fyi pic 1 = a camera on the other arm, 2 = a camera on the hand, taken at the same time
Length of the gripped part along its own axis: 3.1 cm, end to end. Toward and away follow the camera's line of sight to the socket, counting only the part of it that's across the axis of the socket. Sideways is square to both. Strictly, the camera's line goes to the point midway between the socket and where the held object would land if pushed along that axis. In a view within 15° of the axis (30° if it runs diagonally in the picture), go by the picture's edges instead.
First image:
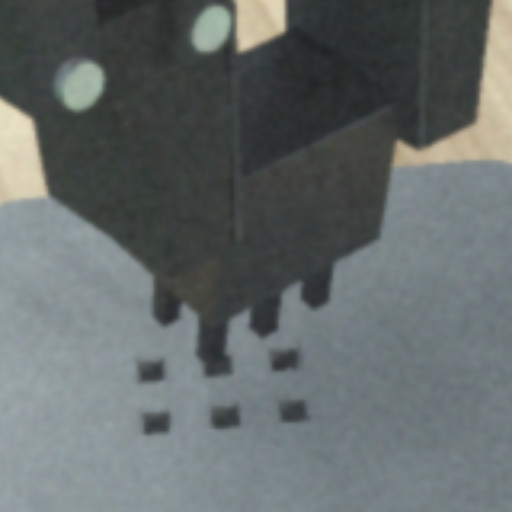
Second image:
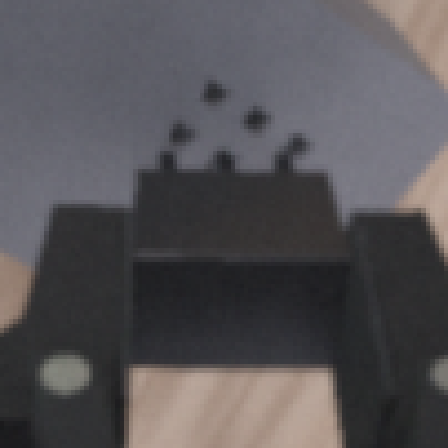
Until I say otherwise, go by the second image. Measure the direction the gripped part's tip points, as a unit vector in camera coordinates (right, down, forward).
[0.06, -0.34, 0.94]
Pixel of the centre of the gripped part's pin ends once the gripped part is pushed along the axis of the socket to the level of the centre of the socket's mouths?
[211, 151]
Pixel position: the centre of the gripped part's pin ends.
[222, 185]
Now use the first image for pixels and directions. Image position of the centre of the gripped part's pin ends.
[240, 309]
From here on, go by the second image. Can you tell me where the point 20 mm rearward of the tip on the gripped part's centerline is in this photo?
[232, 264]
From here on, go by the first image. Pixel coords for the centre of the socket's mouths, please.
[221, 388]
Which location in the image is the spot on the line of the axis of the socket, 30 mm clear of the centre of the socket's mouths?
[216, 208]
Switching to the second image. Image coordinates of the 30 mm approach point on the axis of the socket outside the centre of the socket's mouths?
[283, 257]
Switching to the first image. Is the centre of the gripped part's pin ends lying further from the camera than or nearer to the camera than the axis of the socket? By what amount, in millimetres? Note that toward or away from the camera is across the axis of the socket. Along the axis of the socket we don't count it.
4 mm further
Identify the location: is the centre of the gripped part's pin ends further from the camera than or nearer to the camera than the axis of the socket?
further
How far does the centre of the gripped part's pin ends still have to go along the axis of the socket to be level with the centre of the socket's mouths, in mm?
10 mm
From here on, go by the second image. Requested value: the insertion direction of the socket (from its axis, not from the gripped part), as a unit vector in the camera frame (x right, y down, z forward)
[-0.06, -0.35, 0.93]
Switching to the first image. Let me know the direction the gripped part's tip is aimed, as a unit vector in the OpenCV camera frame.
[-0.05, 0.75, 0.66]
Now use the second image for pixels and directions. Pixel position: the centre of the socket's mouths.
[239, 142]
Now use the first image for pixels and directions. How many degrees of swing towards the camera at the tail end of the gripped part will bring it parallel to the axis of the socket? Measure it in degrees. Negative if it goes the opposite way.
3
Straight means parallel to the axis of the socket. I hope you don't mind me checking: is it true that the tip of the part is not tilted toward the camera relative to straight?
No
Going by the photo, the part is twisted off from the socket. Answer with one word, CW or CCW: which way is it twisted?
CCW
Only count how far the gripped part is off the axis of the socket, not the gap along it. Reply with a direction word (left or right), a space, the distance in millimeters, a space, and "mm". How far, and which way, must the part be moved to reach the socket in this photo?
left 2 mm
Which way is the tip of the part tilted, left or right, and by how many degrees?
Left, 5 degrees
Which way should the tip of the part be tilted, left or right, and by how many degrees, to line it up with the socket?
Right, 5 degrees
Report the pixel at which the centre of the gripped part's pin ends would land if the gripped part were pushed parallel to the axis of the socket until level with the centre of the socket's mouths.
[241, 364]
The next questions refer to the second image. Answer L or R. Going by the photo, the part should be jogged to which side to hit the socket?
R
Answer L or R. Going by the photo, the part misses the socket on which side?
L
